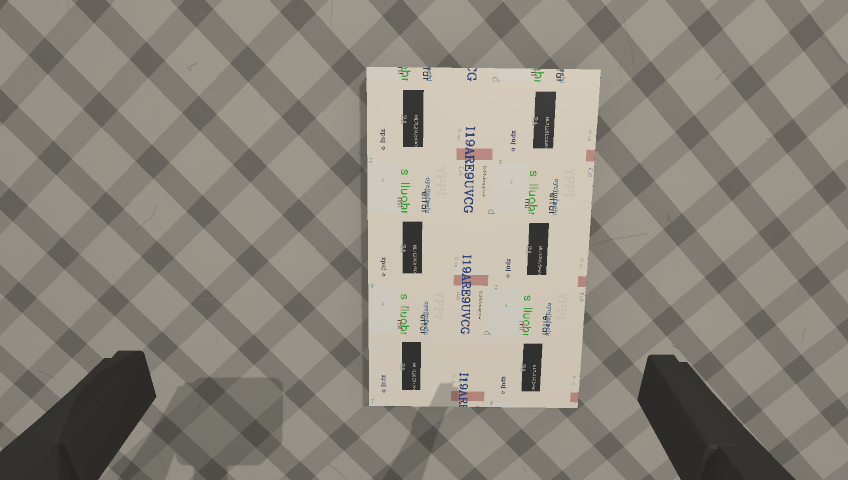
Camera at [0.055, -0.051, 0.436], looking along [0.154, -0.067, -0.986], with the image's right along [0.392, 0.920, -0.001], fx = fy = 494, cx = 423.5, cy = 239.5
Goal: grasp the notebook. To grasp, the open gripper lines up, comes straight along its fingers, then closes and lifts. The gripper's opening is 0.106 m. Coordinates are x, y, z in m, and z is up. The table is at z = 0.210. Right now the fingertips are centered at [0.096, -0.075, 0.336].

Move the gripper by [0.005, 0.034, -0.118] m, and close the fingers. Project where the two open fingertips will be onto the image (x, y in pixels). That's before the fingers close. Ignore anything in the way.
[367, 241] and [603, 243]

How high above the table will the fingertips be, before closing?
0.008 m

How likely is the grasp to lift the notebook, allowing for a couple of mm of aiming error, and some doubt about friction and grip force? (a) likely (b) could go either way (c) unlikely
b
